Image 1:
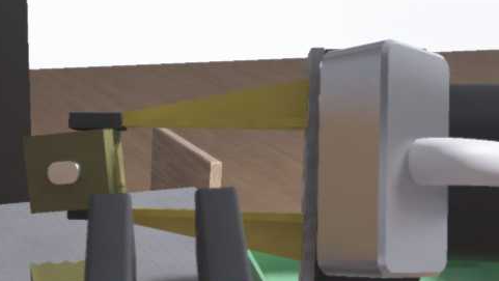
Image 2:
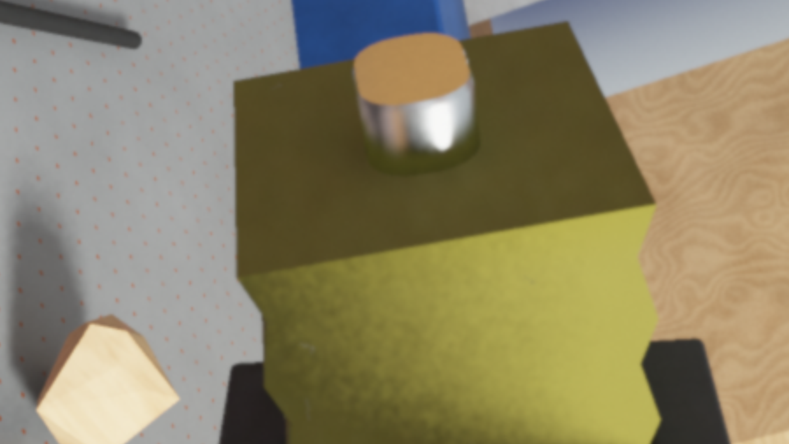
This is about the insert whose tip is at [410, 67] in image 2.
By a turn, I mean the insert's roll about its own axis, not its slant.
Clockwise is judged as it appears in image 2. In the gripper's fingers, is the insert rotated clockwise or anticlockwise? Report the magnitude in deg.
6 degrees anticlockwise
